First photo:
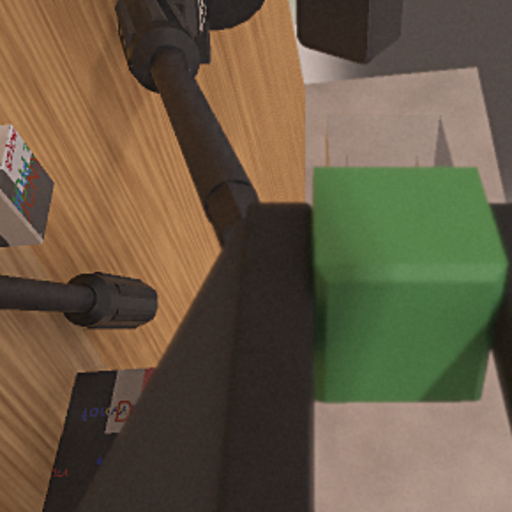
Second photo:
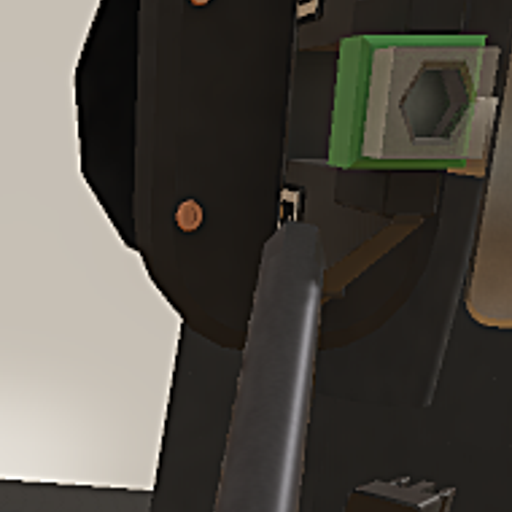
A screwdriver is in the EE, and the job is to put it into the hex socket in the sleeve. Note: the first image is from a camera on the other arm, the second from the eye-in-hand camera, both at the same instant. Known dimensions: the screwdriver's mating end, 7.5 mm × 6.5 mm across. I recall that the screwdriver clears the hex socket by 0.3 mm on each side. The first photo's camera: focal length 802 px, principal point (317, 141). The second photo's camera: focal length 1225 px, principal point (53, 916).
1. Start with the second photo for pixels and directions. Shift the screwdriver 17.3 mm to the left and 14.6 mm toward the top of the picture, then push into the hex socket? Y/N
No. That move goes the wrong way. Tilt the screwdriver's back end 12° to the right and 16° toward the top of the picture, pivoting on its tip. Twist it 9° anticlockwise, as seen from its back end. Move the screwdriver 17.3 mm to the right and 14.6 mm toward the top of the picture. Then slide it straight in.
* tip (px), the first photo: (247, 239)
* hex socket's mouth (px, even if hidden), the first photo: (379, 165)
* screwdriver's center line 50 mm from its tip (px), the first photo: (188, 109)
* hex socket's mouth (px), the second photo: (439, 103)
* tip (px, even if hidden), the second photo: (295, 249)
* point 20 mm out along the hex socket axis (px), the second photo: (491, 104)
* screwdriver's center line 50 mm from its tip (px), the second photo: (263, 463)
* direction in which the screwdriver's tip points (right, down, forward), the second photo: [0.19, -0.75, 0.63]
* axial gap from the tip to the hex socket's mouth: 8.4 mm
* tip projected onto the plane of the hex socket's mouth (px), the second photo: (282, 242)
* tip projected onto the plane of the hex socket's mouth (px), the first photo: (243, 288)

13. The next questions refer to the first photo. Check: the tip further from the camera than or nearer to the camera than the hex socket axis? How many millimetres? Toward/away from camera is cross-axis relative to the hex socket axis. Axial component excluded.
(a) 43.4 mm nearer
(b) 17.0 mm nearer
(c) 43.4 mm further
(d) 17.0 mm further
d
